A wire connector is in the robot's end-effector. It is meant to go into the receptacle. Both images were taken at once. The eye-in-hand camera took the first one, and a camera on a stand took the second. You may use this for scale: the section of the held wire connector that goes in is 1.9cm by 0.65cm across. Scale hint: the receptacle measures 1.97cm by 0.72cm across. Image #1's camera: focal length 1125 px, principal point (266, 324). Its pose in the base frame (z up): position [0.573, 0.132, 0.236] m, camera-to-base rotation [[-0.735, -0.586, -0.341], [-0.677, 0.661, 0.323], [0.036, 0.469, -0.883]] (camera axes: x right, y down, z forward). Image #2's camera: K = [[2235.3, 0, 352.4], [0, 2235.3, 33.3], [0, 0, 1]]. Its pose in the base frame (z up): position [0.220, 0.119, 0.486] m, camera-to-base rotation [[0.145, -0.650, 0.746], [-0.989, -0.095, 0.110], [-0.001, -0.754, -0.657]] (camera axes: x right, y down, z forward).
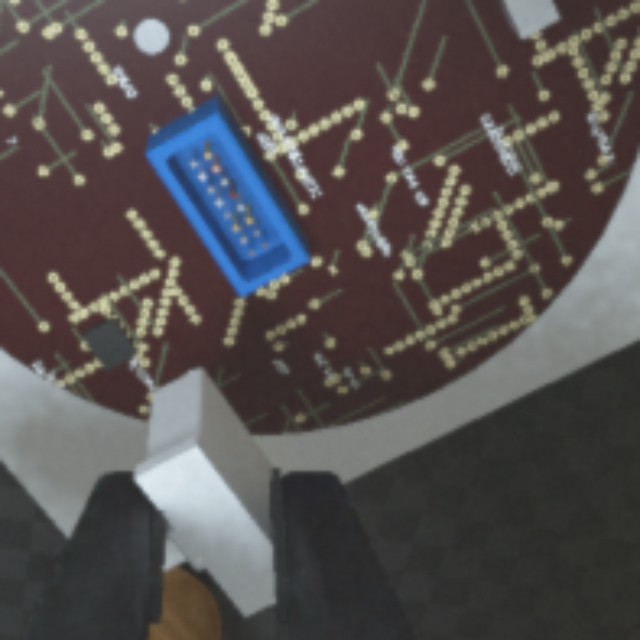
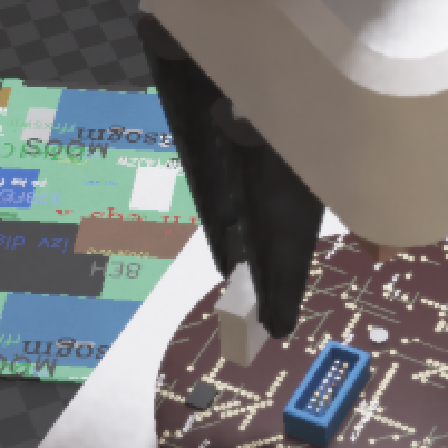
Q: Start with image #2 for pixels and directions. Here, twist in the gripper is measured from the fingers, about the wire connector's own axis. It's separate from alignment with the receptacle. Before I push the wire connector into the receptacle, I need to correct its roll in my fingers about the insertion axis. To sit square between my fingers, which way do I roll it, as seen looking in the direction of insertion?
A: Clockwise
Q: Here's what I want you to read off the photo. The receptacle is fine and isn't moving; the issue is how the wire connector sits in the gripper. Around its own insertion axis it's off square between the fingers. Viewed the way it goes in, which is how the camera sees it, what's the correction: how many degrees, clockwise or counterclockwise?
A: 32 degrees clockwise
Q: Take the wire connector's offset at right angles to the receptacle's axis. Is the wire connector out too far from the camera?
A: No
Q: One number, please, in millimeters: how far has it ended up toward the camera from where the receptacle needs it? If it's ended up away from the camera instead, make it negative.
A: +7.9 mm
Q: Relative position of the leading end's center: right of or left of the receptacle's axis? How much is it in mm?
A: 15.3 mm left
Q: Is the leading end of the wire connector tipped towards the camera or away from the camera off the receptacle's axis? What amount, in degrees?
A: 0 degrees
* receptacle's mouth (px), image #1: (230, 210)
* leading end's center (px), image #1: (222, 441)
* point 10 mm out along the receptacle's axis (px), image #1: (231, 242)
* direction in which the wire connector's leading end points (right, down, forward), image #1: [-0.04, -0.47, 0.88]
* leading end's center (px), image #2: (254, 332)
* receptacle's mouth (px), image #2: (327, 381)
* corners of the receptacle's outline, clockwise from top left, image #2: (332, 345), (361, 355), (322, 418), (292, 407)
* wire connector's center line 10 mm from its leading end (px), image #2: (253, 299)
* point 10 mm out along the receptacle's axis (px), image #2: (327, 351)
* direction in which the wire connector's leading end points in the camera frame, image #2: [0.00, 0.75, 0.66]
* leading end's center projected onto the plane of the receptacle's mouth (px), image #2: (258, 411)
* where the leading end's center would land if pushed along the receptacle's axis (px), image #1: (221, 331)
